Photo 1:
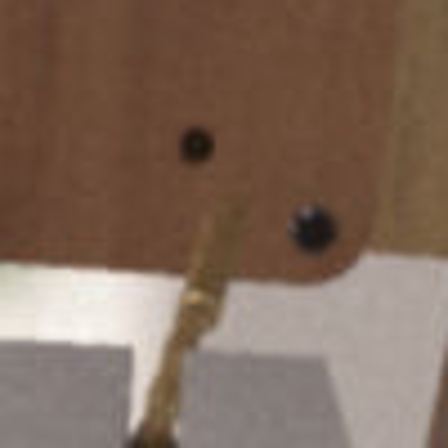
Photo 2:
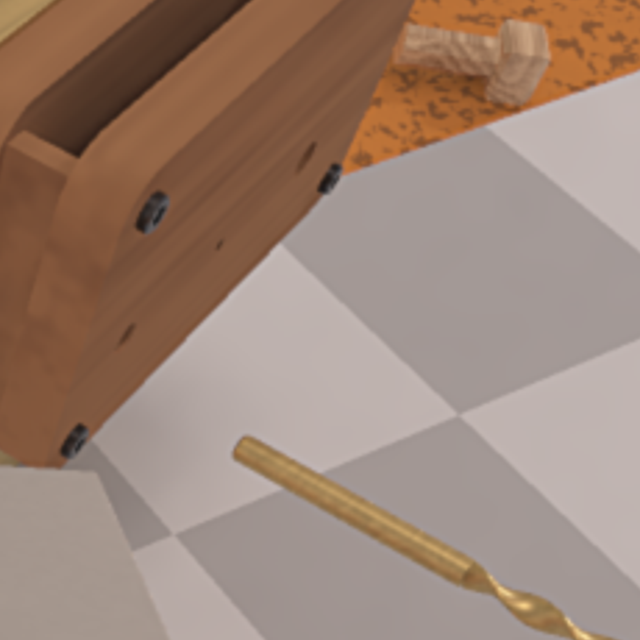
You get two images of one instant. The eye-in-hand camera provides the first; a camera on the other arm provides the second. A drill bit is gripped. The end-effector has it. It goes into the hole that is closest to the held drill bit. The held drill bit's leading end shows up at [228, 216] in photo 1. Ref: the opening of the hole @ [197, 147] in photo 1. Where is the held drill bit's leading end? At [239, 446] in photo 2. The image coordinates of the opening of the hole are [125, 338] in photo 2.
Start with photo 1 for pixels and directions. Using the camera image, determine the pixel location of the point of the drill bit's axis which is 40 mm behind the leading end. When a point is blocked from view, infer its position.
[176, 381]

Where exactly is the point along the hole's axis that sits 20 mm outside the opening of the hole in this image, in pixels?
[197, 187]

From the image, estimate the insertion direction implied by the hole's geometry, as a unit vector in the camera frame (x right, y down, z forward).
[0.11, -0.32, 0.94]

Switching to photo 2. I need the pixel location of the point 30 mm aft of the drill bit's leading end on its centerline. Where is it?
[500, 592]

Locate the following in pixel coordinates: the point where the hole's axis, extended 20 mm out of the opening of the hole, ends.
[286, 428]

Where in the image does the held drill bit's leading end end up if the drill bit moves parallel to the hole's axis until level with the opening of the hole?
[106, 369]

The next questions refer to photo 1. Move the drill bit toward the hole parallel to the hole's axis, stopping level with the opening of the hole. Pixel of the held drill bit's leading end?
[225, 180]

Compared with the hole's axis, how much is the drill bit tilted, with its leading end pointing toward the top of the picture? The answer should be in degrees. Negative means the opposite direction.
4

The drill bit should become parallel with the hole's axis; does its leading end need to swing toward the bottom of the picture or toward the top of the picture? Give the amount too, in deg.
Down, 4°

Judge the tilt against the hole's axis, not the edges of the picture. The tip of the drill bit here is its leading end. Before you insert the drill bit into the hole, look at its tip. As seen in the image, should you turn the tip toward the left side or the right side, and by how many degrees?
The left side, 5 degrees

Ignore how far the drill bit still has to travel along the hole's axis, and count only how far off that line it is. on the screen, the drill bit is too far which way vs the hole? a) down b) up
a

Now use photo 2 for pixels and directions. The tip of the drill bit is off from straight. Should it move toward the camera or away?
toward
